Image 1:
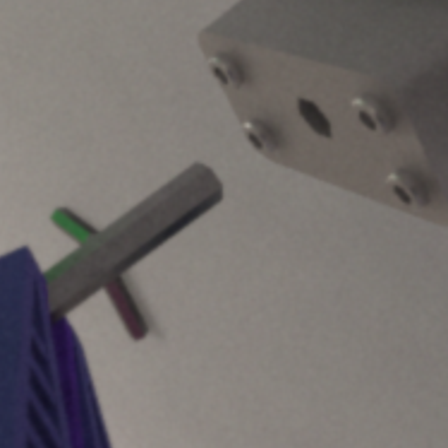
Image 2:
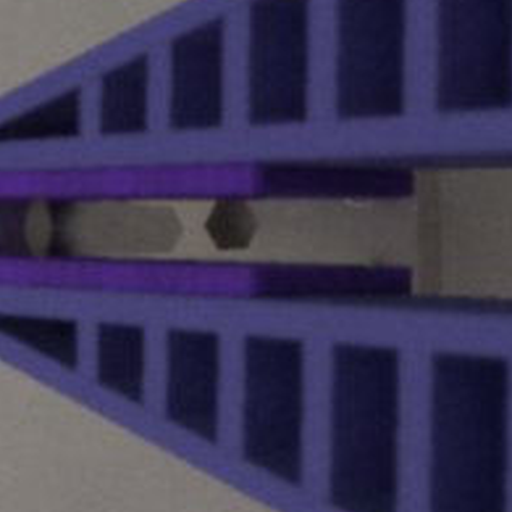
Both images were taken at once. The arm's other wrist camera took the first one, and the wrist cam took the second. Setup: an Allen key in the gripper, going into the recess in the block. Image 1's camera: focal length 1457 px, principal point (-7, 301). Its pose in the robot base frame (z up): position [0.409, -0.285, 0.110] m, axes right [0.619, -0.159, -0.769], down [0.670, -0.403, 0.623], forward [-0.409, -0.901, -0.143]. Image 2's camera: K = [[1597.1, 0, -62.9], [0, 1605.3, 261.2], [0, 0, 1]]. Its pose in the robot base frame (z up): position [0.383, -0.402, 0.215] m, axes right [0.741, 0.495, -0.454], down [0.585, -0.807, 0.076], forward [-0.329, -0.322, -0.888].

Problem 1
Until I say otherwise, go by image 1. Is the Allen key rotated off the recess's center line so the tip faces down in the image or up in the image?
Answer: down

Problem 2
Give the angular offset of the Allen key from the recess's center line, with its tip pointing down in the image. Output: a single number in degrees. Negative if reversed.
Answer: 3

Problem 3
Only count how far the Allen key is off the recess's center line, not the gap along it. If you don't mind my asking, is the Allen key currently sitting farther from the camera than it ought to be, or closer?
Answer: farther

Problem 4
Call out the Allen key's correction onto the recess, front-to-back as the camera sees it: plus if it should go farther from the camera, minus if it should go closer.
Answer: -2.9 mm

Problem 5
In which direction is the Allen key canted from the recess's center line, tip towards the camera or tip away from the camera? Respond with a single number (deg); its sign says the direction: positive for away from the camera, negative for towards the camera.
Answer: 2

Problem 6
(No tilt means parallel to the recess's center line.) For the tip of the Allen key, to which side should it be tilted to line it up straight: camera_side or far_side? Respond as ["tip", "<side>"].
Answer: ["tip", "camera_side"]

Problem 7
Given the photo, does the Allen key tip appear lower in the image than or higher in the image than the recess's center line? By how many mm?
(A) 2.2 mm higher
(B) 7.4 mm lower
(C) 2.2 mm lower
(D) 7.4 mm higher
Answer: A

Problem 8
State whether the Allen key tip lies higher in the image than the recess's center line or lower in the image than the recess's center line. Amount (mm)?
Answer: higher, 2.2 mm
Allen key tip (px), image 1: (211, 179)
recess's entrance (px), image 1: (314, 117)
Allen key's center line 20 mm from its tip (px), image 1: (81, 274)
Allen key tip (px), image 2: (159, 229)
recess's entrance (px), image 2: (231, 225)
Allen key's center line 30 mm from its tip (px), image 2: (45, 228)
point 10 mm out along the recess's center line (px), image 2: (203, 230)
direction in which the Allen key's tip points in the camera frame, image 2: [0.46, -0.01, 0.89]
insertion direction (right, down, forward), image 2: [0.45, -0.08, 0.89]
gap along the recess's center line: 13.8 mm
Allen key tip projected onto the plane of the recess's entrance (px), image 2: (200, 222)
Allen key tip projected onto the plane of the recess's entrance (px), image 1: (296, 109)
